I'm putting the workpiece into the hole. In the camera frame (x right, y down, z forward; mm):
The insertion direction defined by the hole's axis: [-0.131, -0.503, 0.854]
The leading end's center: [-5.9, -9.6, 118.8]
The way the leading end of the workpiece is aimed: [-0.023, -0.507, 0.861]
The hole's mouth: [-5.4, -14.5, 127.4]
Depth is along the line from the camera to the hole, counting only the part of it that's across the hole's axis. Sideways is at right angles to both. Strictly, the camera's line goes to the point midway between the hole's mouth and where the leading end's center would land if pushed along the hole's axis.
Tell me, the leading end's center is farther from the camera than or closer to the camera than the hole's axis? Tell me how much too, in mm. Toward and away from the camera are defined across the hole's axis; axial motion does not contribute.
Closer, 0.4 mm

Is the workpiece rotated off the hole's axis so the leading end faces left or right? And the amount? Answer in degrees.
Right, 6°

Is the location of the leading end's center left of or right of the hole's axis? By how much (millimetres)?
Left, 1.7 mm
